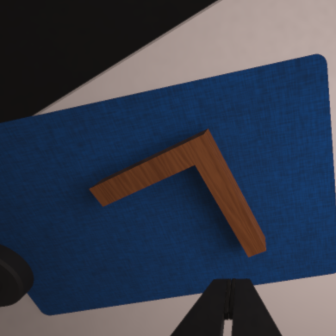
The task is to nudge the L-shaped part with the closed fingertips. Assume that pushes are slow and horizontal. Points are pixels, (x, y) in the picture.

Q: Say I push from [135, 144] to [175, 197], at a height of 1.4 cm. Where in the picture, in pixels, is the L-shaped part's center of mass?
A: [194, 186]

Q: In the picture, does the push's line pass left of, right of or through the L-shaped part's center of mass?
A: Left of it

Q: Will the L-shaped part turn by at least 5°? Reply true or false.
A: true
